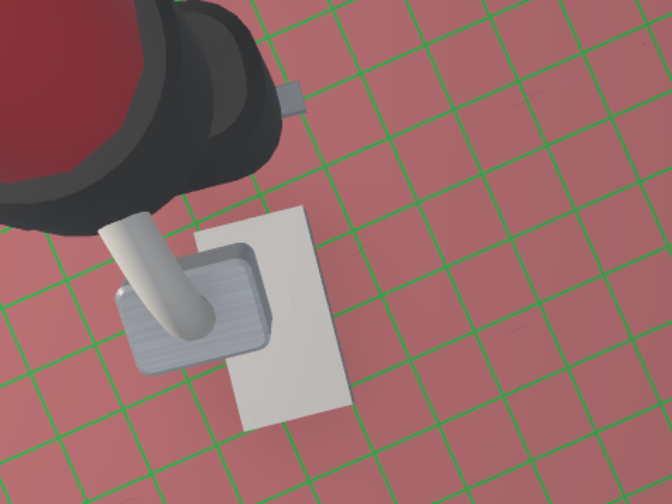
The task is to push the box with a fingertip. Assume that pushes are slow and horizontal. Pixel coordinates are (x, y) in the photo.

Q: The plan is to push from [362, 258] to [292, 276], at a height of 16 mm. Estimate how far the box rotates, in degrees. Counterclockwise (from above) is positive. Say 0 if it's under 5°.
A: 16
